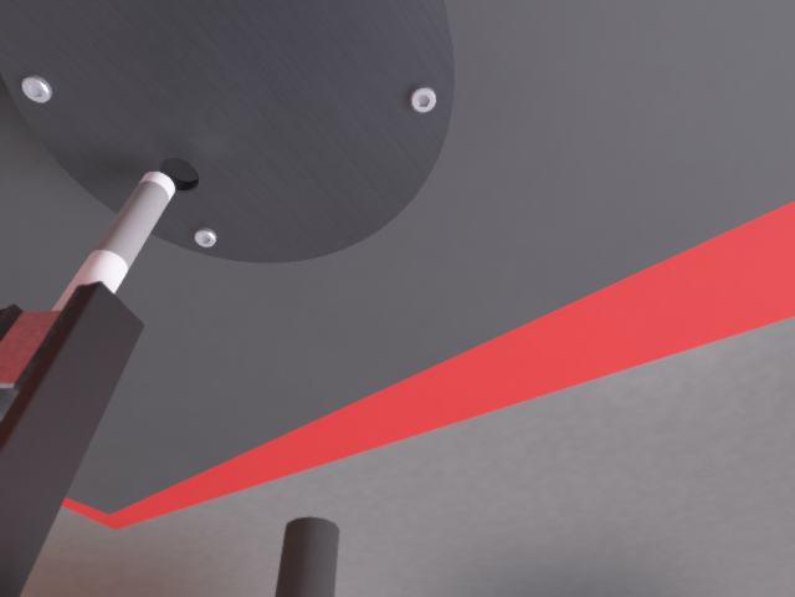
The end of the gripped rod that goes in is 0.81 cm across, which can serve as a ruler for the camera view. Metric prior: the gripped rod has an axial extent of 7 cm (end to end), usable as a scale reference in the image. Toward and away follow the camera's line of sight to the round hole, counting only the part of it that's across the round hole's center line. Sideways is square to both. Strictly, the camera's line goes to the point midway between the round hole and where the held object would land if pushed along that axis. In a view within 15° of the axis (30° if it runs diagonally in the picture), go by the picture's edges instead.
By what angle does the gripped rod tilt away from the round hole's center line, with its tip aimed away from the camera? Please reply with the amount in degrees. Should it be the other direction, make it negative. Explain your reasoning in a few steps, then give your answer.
Tip at (158,185)
30 mm back along its center line: (111,259)
If it were straight, that would be at (116,258)
The difference has a component of 2.9 px farther from the camera
At about 3.11 px/mm, that's 2.9 / 3.11 = 0.9 mm
Its back end leans asin(0.9 / 30) = 2° that way, so its tip points closer to the camera
So: -2
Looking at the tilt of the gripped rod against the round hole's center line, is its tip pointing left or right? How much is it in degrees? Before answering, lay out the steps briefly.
Tip at (158,185)
30 mm back along its center line: (111,259)
If it were straight, that would be at (116,258)
The difference has a component of 3.5 px left
At about 5.02 px/mm, that's 3.5 / 5.02 = 0.7 mm
Its back end leans asin(0.7 / 30) = 1° that way, so its tip points right
So: 1° right
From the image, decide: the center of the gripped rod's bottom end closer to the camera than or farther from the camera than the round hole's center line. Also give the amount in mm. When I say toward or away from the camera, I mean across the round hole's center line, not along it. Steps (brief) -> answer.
Tip at (158,185), round hole at (177,176)
Gap along the axis ≈ 9.1 mm
Pushed straight in, it lands at (169,167)
Its miss has a component of 3.6 px closer to the camera
Scale that way ≈ 2.89 px/mm
Offset = 3.6 / 2.89 = 1.2 mm
So: 1.2 mm closer
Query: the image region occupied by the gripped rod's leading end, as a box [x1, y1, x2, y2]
[142, 171, 174, 198]
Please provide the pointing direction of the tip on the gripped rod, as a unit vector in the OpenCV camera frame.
[0.04, -0.70, 0.71]
